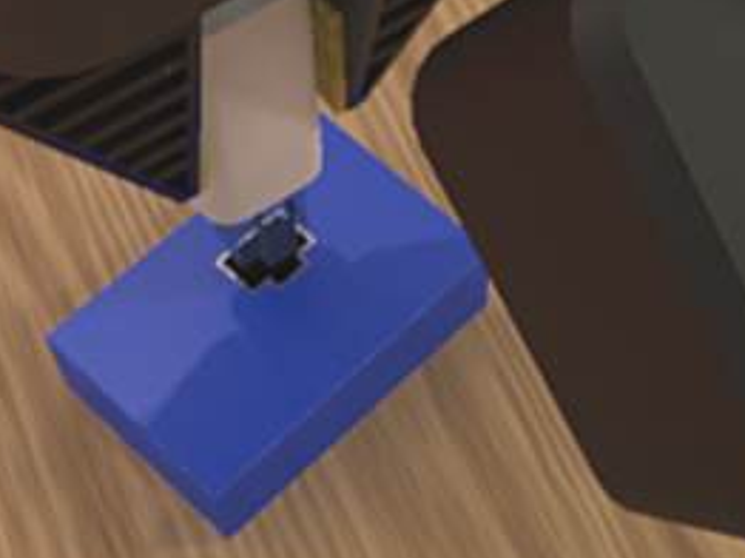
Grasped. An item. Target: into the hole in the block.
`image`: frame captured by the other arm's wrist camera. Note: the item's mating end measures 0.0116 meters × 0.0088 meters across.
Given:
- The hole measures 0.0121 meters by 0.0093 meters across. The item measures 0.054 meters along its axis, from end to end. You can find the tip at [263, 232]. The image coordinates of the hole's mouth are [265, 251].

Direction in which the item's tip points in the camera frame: [-0.02, 0.36, 0.93]
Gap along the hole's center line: 5.0 mm
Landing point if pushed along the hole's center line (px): [266, 250]
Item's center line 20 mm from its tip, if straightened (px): [248, 149]
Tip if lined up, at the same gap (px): [262, 233]
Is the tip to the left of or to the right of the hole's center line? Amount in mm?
0.1 mm right
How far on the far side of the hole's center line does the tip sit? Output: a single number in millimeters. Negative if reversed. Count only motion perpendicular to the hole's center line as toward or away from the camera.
0.1
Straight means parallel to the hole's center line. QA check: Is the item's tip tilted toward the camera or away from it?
The tip is tilted 2.1° away from the camera.
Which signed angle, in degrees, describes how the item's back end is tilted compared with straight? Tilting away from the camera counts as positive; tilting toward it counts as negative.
-2.1°
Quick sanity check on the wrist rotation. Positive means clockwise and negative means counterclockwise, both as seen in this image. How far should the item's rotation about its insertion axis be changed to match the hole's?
-10.5°
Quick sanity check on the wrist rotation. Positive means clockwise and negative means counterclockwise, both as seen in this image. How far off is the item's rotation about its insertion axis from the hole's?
10.5°
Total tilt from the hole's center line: 2.2°
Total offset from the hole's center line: 0.2 mm
